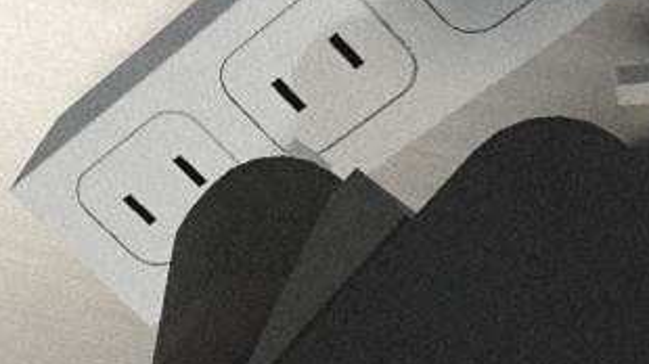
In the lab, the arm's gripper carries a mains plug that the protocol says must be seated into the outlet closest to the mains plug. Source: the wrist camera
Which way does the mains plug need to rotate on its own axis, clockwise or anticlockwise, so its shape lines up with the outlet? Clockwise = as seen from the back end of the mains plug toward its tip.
clockwise
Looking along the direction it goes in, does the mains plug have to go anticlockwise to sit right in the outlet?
No
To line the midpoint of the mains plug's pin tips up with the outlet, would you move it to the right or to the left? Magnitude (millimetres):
right, 1.3 mm
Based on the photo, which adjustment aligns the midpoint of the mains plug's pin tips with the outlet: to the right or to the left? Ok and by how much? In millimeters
right, 1.3 mm
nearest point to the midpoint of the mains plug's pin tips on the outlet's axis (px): (290, 186)
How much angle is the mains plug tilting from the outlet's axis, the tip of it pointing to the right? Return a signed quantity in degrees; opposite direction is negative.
-7
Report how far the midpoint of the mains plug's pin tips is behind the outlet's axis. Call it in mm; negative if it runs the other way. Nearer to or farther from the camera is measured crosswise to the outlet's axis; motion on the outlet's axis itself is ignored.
0.6
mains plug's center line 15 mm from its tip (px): (281, 240)
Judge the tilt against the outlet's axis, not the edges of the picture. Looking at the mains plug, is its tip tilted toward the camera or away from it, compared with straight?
away
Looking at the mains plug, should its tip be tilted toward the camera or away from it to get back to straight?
toward
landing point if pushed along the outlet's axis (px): (308, 74)
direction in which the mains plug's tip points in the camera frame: [0.00, -0.23, 0.97]
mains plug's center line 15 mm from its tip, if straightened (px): (262, 254)
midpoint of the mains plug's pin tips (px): (279, 187)
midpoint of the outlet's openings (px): (317, 73)
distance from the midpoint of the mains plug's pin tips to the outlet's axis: 1.4 mm
